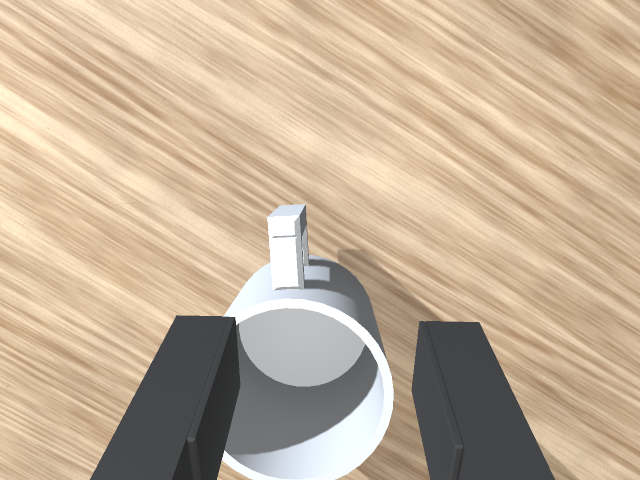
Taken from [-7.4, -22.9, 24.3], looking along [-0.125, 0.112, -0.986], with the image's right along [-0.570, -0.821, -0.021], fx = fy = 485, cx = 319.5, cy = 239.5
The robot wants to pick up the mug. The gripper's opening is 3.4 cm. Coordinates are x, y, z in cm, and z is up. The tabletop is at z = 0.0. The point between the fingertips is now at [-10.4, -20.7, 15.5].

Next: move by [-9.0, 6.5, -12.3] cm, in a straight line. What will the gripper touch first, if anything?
The mug

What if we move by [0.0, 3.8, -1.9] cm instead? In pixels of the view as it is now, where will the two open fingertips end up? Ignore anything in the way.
[125, 406] and [265, 409]

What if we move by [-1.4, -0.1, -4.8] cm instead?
[298, 322] and [414, 324]
